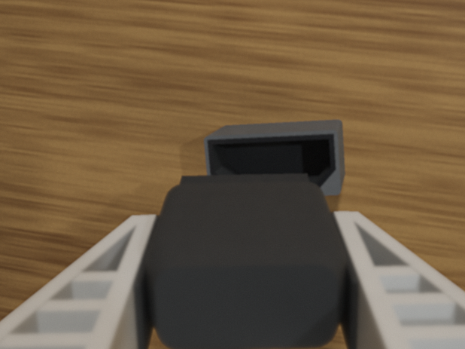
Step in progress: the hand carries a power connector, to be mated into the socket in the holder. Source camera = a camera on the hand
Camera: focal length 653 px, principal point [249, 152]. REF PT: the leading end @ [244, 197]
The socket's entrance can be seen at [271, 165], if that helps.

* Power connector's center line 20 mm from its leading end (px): [245, 242]
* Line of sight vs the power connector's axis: 20.1 deg
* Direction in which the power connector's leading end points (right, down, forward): [-0.01, -0.28, 0.96]
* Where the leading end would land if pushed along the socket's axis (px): [253, 186]

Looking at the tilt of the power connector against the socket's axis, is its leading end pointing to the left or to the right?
Left

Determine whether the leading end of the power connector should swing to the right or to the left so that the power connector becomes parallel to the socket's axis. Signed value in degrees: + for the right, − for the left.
12.0

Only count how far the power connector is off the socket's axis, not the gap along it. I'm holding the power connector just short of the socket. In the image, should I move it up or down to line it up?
up

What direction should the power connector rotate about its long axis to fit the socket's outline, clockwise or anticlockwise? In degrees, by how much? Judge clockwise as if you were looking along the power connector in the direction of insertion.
4.3 deg anticlockwise

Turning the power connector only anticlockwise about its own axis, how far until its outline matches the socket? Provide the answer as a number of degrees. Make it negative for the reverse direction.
4.3

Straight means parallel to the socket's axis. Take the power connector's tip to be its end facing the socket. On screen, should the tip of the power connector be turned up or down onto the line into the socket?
down

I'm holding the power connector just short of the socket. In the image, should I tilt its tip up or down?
Down
